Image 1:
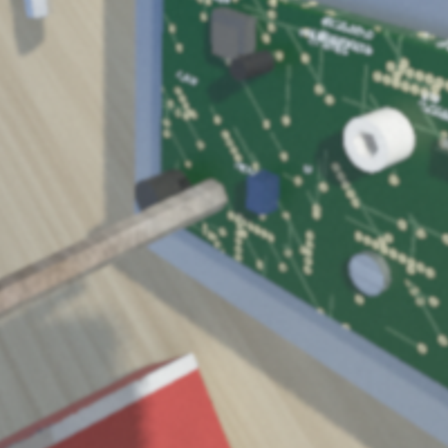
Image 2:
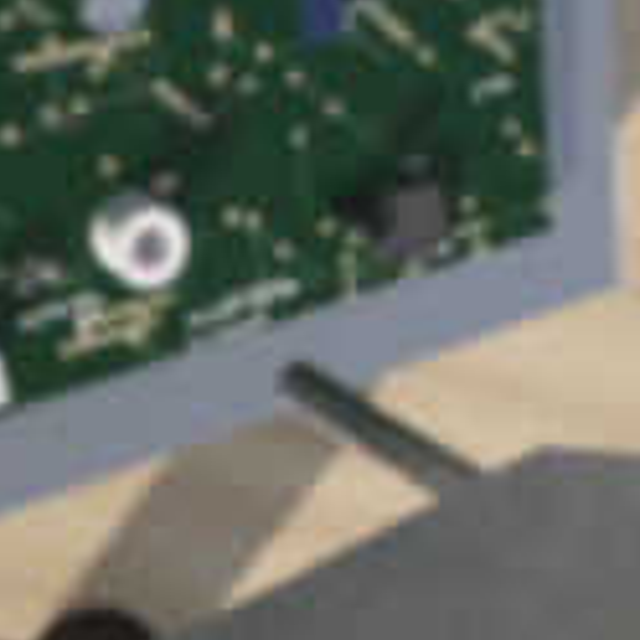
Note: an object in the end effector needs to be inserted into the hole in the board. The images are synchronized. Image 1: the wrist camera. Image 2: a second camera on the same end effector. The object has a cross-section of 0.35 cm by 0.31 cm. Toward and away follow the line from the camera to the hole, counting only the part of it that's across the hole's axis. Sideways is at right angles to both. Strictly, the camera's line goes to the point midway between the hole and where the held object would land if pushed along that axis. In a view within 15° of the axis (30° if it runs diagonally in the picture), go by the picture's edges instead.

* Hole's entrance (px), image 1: [366, 144]
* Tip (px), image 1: [217, 193]
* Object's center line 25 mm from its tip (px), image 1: [32, 282]
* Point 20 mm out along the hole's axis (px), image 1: [258, 188]
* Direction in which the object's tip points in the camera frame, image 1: [0.79, -0.24, 0.56]
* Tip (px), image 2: [294, 381]
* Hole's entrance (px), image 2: [151, 248]
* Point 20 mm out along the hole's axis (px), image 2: [252, 331]
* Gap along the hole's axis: 26.7 mm
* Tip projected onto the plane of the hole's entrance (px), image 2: [152, 264]
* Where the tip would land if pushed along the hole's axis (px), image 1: [367, 134]
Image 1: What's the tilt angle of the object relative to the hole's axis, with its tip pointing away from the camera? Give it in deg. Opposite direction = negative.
-3
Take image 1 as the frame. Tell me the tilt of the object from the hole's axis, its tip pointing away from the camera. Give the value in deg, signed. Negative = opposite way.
-3
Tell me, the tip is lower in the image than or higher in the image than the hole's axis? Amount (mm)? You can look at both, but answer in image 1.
Higher, 1.2 mm
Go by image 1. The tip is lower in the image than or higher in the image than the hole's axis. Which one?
Higher
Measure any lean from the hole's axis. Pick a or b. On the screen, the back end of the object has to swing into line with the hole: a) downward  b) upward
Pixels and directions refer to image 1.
b
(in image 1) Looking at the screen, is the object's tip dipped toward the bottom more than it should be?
No
